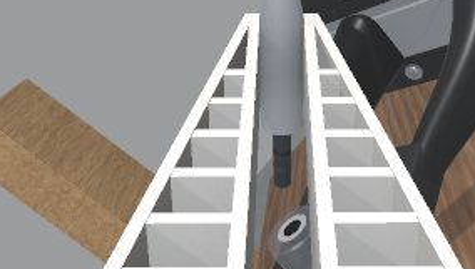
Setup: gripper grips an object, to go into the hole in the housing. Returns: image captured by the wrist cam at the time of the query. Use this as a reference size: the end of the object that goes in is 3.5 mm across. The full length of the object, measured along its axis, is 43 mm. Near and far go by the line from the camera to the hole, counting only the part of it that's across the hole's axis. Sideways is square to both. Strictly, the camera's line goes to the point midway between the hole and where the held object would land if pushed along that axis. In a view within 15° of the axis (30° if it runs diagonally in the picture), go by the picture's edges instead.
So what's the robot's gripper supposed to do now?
Tilt the object's rear end 30.5 degrees to the left and 17.8 degrees further from the camera, pivoting on its tip. Move the object 3.8 mm to the left and 7.4 mm nearer to the camera. Then slide it straight in.
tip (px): (282, 184)
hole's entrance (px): (292, 228)
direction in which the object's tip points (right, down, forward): [0.01, 0.92, 0.40]
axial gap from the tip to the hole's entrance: 4.3 mm
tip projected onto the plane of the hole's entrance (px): (294, 199)
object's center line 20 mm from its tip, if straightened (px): (221, 110)
